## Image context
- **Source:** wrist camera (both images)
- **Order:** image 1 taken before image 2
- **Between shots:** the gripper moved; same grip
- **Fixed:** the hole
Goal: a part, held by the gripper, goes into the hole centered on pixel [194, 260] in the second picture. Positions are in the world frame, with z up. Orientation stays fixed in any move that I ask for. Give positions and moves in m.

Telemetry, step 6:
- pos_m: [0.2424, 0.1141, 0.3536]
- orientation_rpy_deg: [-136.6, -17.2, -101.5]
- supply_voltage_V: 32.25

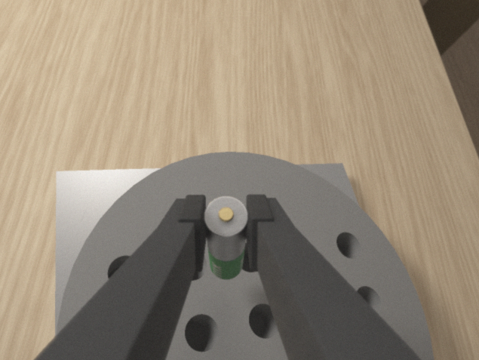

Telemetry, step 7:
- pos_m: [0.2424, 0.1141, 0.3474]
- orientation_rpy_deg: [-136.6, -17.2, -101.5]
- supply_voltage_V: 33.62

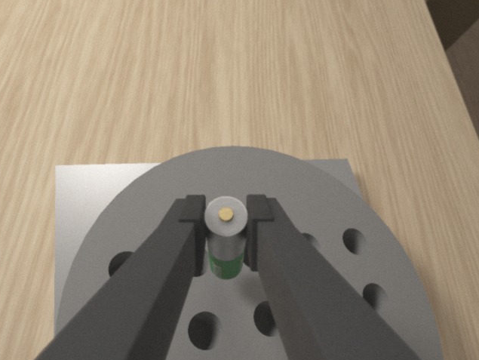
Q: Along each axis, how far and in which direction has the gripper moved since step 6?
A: [0.0000, 0.0000, -0.0062]
